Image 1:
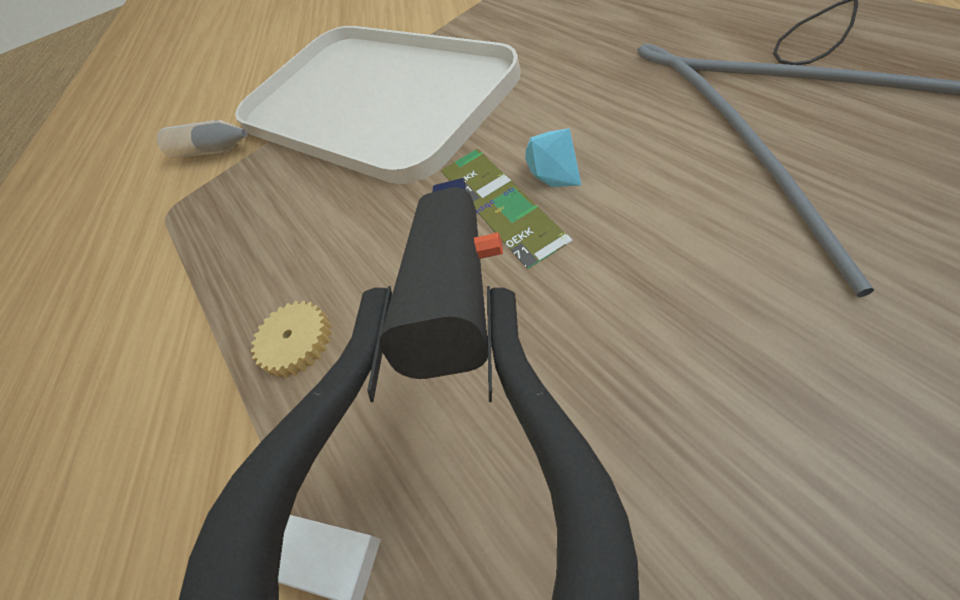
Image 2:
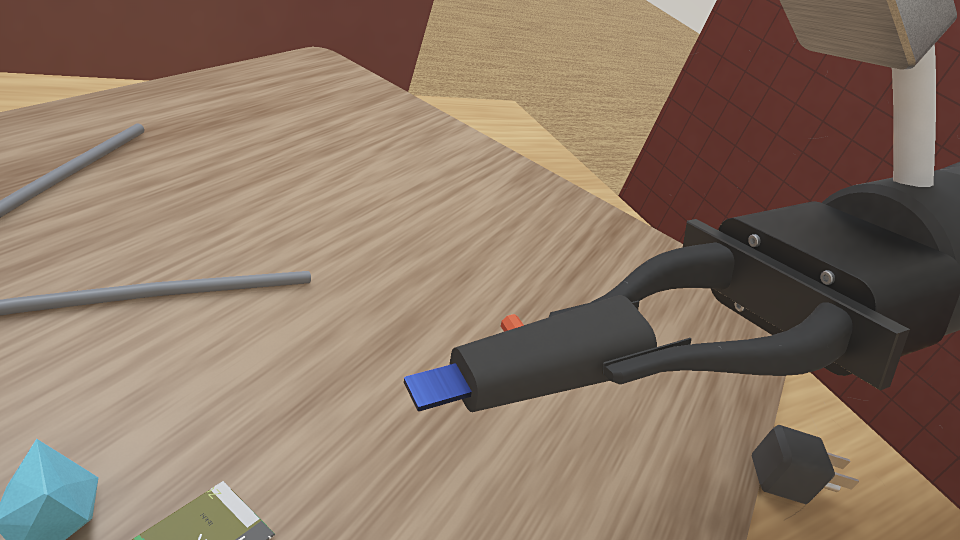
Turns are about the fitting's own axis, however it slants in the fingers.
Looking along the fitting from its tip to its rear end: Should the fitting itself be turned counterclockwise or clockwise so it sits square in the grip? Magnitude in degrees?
15 deg counterclockwise
